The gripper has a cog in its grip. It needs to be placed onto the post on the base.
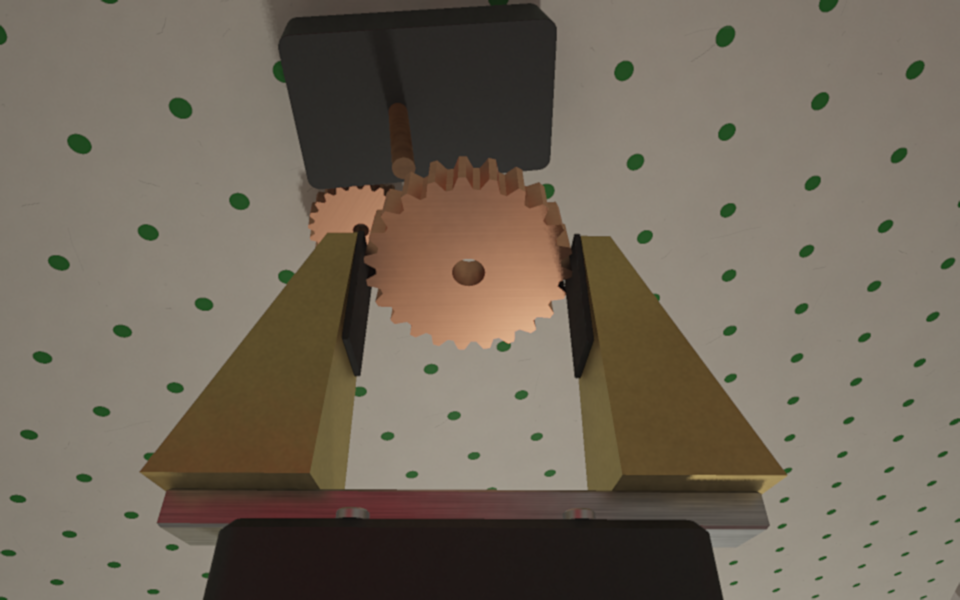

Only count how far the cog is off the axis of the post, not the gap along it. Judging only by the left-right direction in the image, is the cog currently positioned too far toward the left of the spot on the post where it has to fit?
No

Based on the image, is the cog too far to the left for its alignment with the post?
No

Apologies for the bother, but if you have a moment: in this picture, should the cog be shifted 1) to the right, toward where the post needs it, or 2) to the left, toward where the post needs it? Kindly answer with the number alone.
2

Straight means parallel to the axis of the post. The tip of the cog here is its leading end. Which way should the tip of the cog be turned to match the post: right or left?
Left

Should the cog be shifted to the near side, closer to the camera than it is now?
No

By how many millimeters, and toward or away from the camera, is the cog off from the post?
2.9 mm toward the camera.
